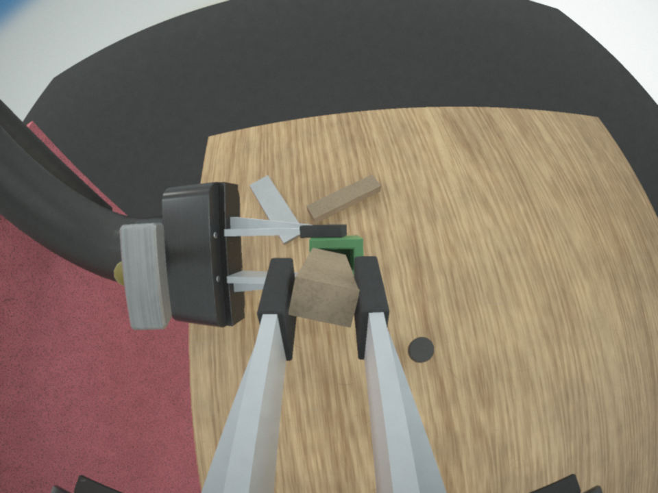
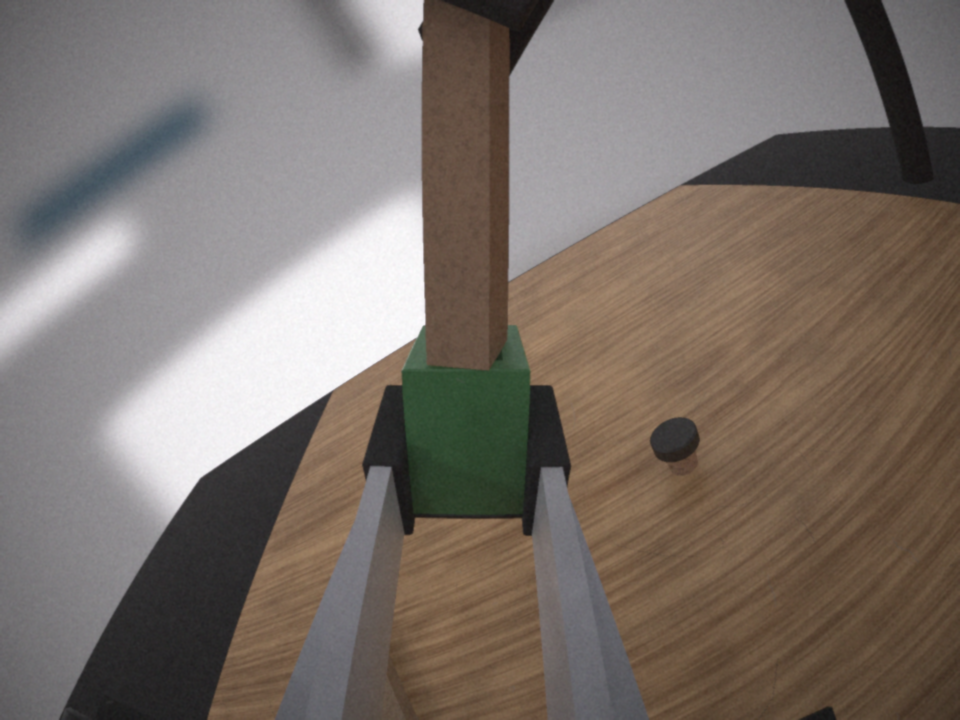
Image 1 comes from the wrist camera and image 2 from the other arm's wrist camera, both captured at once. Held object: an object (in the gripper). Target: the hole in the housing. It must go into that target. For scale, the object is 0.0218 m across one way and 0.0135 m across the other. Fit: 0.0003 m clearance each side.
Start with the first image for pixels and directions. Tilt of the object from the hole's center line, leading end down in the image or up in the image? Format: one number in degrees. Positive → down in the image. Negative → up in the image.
0
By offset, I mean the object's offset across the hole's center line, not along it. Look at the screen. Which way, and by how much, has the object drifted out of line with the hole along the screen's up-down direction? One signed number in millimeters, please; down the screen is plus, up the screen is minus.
+1 mm
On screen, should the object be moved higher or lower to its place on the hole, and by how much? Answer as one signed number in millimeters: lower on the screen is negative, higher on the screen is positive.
+1 mm
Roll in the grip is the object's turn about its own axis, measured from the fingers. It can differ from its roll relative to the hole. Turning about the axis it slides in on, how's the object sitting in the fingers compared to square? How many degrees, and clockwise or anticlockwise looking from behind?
14 degrees clockwise
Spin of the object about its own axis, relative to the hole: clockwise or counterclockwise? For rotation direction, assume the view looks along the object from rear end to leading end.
Clockwise
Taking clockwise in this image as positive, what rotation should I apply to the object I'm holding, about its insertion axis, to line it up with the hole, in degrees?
-14°
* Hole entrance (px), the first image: [336, 260]
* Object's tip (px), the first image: [326, 261]
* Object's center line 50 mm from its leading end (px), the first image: [325, 275]
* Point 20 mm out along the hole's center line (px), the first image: [337, 264]
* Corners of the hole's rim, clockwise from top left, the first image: [319, 249], [353, 248], [353, 270], [319, 271]
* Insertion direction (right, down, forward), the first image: [0.01, -0.09, 1.00]
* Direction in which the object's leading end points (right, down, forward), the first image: [0.01, -0.09, 1.00]
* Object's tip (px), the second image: [470, 351]
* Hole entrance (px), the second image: [467, 343]
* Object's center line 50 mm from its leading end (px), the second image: [469, 129]
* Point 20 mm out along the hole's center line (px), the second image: [467, 262]
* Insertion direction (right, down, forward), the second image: [0.00, 0.94, 0.34]
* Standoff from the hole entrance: 0 mm
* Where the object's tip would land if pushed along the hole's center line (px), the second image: [470, 351]
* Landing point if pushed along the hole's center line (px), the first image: [326, 261]
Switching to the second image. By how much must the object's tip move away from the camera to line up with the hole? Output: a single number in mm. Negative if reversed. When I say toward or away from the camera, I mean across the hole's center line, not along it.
6
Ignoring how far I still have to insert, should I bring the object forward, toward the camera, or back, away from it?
I should bring it back.
